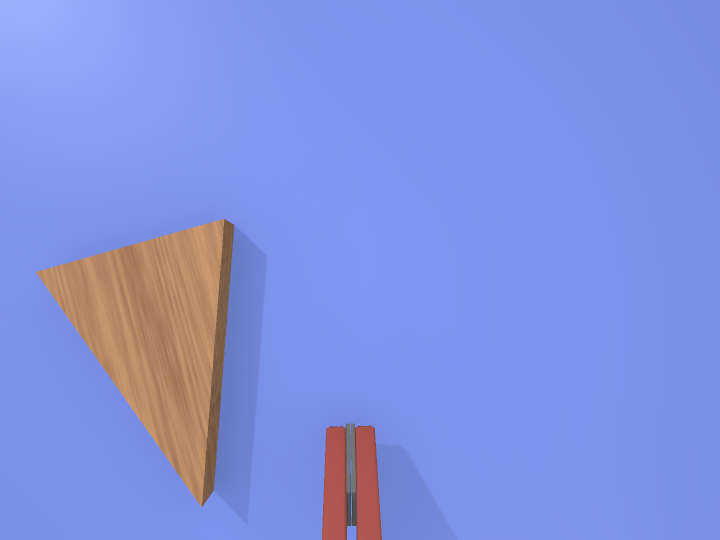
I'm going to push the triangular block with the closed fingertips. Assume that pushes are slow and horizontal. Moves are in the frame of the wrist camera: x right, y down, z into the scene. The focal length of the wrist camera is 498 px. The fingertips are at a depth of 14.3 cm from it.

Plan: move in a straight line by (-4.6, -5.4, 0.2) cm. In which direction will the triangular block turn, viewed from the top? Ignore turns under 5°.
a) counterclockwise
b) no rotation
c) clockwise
a
